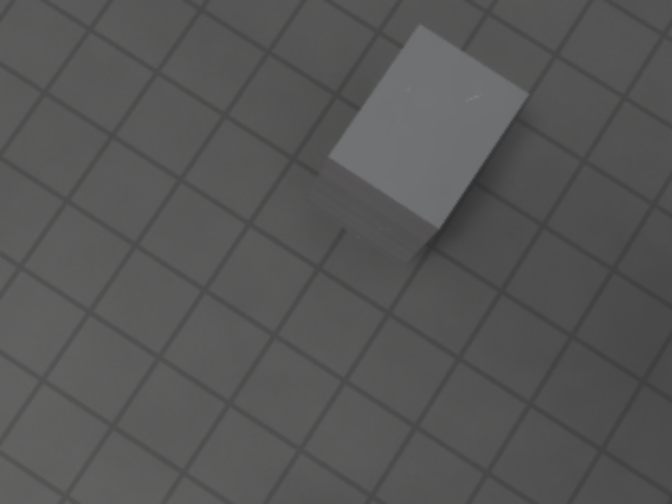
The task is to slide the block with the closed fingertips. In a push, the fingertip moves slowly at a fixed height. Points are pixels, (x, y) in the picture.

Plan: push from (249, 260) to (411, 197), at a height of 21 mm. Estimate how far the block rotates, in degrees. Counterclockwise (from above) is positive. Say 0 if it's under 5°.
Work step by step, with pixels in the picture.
In the picture, it goes mostly right.
The center of mass is at (411, 150). Projected to the push's height, it's at (420, 136).
The push's line passes below the center of mass.
Pushing right, below the center of mass, turns it counterclockwise.
Answer: 34
